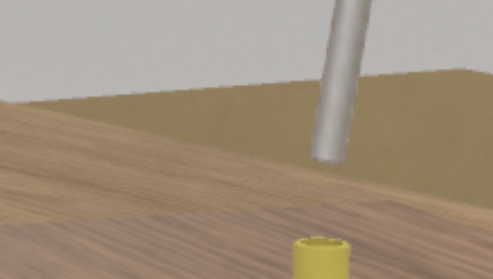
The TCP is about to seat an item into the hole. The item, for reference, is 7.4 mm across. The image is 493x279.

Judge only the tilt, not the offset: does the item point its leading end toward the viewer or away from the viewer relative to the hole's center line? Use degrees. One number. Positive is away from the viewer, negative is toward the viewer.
-5
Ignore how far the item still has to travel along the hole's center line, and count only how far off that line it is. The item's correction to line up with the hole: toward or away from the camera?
Toward
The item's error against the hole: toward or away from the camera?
Away
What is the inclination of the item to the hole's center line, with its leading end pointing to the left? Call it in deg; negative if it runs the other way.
8
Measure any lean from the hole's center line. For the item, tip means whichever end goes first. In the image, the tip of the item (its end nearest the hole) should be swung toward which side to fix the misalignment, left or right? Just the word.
right
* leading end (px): (326, 162)
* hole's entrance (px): (322, 242)
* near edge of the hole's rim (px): (321, 246)
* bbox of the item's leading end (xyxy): [311, 159, 340, 164]
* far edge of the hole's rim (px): (322, 238)
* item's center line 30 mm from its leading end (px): (351, 15)
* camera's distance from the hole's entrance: 59.9 cm
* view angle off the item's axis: 86°
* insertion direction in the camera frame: [-0.06, 0.97, 0.22]
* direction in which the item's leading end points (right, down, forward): [-0.18, 0.98, 0.11]
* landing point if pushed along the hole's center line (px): (323, 234)
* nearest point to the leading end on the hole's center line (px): (324, 169)
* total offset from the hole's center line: 9 mm
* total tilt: 9°
